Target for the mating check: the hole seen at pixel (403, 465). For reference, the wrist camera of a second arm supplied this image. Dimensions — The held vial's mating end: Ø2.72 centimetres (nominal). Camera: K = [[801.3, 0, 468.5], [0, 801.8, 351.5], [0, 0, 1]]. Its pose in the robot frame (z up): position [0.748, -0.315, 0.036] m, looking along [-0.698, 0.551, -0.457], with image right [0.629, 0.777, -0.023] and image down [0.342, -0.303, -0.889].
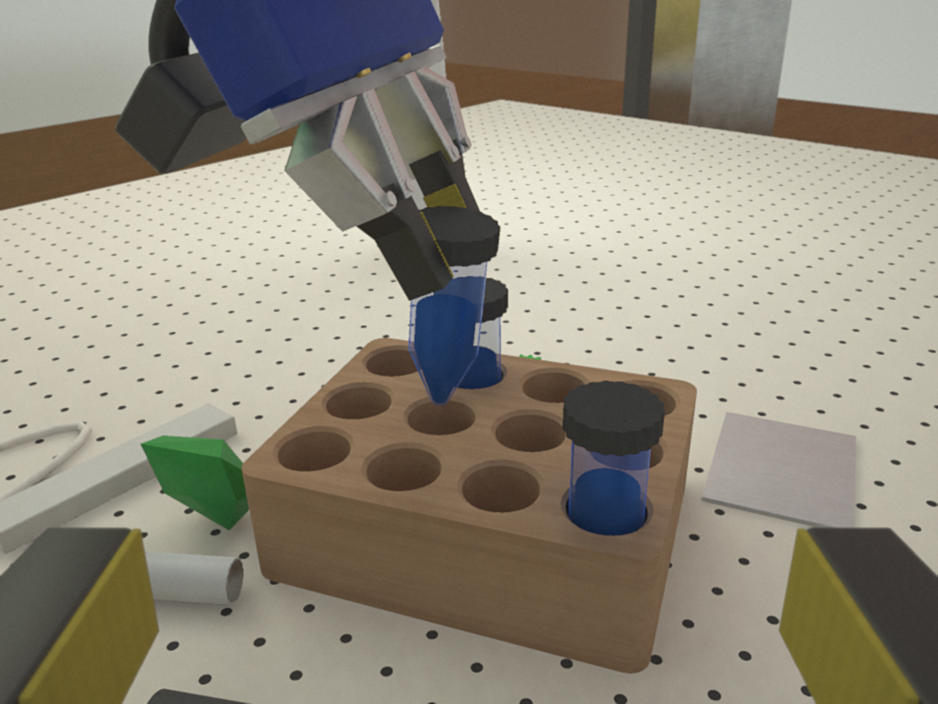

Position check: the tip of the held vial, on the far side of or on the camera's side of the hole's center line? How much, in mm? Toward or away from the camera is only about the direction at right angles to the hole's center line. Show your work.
Leading end at [439, 400], hole at [403, 465]
Gap along the axis ≈ 18.5 mm
Pushed straight in, it lands at [441, 439]
Its miss has a component of 23.4 px away from the camera
Scale that way ≈ 1.4 px/mm
Offset = 23.4 / 1.4 = 16.7 mm
So: Far side, 16.7 mm
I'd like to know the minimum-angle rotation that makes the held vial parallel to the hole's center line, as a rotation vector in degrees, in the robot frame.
[3, -7, 0]
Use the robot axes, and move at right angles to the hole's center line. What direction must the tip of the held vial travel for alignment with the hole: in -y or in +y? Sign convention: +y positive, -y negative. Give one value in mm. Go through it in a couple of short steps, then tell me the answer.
Move right ≈ -15.6 mm, along [0.56, 0.83, 0.00]
Move away from the camera ≈ -16.7 mm, along [-0.83, 0.56, 0.00]
y: -15.6 × 0.83 + -16.7 × 0.56 = -22.3 mm
So: -22.3
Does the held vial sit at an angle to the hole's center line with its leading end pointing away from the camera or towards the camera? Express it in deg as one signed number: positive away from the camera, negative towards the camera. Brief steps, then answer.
Leading end at [439, 400]
50 mm back along its center line: [447, 289]
If it were straight, that would be at [434, 285]
The difference has a component of 3.6 px towards the camera
At about 1.04 px/mm, that's 3.6 / 1.04 = 3.5 mm
Its upper end leans asin(3.5 / 50) = 4° that way, so its leading end points away from the camera
So: 4
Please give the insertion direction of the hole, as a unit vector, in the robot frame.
[0.00, 0.00, -1.00]
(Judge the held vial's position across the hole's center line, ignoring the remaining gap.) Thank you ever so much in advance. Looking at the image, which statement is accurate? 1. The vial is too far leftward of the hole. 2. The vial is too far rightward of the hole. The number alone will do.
2
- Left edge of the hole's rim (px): [365, 468]
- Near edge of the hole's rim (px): [404, 488]
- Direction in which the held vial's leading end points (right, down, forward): [-0.08, 0.86, 0.51]
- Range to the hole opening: 31.9 cm
